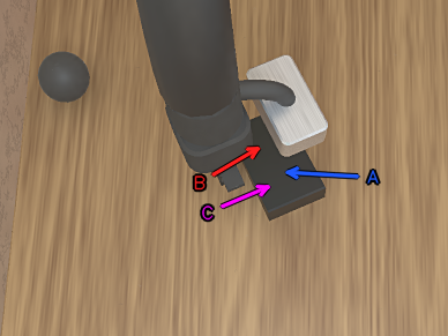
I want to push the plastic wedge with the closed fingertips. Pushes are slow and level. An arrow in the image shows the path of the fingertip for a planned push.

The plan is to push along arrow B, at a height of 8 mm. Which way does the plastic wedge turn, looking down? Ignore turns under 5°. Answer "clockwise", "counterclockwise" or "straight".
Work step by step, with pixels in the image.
The push goes from (213, 174) to (257, 148).
In the image, it goes mostly right.
The center of mass is at (281, 172).
The push's line passes above the center of mass.
Pushing right, above the center of mass, turns it clockwise.
Answer: clockwise
